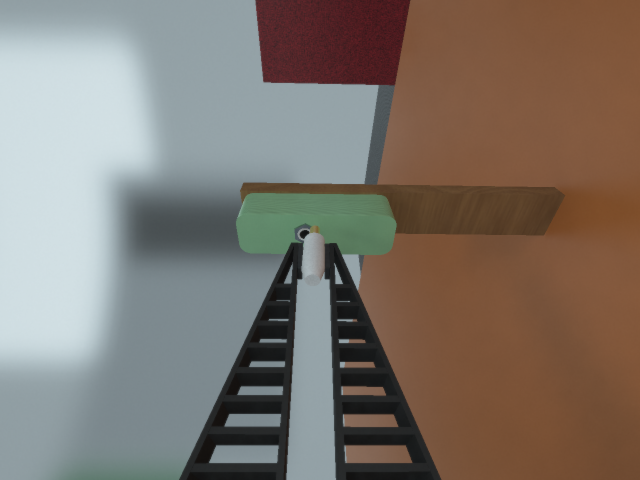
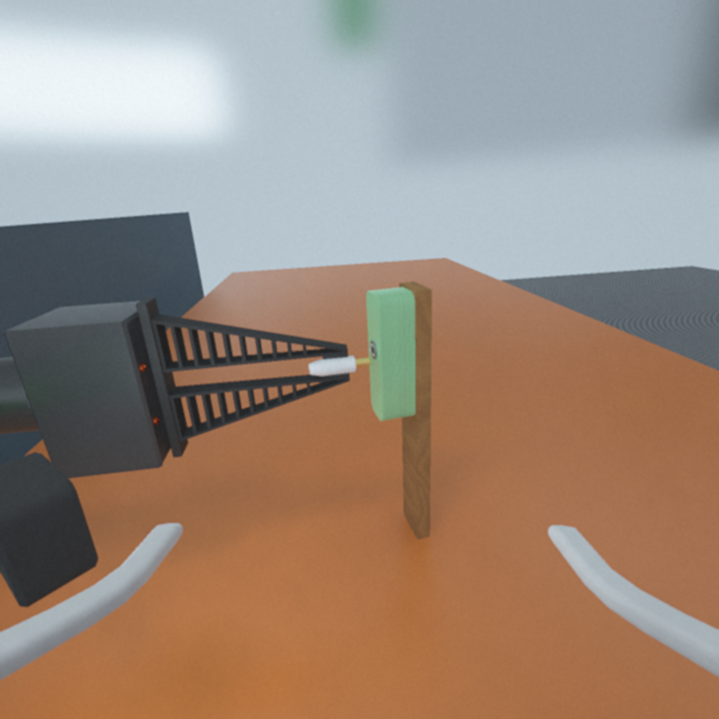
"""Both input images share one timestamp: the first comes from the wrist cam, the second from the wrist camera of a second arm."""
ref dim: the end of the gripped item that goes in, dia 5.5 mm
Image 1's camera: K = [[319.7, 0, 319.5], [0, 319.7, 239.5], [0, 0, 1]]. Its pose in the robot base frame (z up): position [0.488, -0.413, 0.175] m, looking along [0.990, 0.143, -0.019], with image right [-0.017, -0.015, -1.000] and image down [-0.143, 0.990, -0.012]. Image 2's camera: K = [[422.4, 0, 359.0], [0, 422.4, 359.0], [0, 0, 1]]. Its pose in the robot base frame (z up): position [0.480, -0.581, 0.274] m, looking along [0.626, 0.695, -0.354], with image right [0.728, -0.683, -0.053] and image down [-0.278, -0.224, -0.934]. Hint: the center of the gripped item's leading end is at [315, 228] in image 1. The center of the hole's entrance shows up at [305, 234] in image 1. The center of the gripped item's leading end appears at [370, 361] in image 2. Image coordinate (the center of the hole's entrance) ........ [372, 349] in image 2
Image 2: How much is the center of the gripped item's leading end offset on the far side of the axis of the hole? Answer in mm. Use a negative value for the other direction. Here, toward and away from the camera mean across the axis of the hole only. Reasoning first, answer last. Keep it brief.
Image 2: tip at [370, 361], hole at [372, 349]
Image 1: tip at [315, 228], hole at [305, 234]
Let g be the gap along the axis, d the offset away from image 2's camera, and s the offset downward in image 2
s ≈ 7.5 mm
In image 2 it looks 2.7 mm out along the axis: 0.97 g + 0.26 d = 2.7
In image 1 it looks -3.3 mm out along the axis: 0.58 g + 0.75 d - 0.33 s = -3.3
Solving: g = 3.9 mm, d = -4.1 mm
So: -4.1
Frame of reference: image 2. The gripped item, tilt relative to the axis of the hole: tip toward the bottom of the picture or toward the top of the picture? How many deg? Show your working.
Tip at [370, 361]
30 mm back along its center line: [324, 367]
If it were straight, that would be at [324, 368]
The difference has a component of 1.0 px toward the top of the picture
At about 1.57 px/mm, that's 1.0 / 1.57 = 0.6 mm
Its tail end leans asin(0.6 / 30) = 1° that way, so its tip points toward the bottom of the picture
So: down, 1°
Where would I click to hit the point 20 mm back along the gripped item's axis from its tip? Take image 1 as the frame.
[313, 252]
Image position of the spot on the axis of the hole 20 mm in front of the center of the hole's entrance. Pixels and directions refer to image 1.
[304, 257]
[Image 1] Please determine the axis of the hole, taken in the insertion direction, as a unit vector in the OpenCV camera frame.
[-0.01, -0.59, 0.80]
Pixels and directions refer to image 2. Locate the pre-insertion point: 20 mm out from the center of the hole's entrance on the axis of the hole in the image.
[343, 354]
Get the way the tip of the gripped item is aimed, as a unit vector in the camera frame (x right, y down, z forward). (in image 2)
[0.97, -0.12, 0.23]
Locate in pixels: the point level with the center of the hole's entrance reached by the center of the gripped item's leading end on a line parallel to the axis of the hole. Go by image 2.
[375, 360]
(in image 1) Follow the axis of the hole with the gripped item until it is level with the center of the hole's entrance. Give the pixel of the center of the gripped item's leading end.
[315, 224]
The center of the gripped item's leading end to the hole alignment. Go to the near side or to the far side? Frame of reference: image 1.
far side
